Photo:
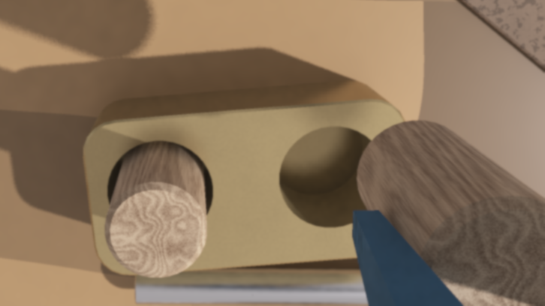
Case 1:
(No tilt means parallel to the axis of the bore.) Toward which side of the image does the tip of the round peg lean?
Right

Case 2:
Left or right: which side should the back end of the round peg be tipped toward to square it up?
Right

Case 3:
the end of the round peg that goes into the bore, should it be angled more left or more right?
left

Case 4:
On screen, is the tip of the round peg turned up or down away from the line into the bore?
down

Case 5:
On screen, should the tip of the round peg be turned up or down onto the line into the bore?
up

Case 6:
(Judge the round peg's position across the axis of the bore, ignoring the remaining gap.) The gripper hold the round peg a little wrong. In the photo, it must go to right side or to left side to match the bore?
Left side

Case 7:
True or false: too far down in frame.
False

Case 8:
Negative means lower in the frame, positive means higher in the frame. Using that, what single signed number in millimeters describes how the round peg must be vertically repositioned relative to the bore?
-13.9 mm
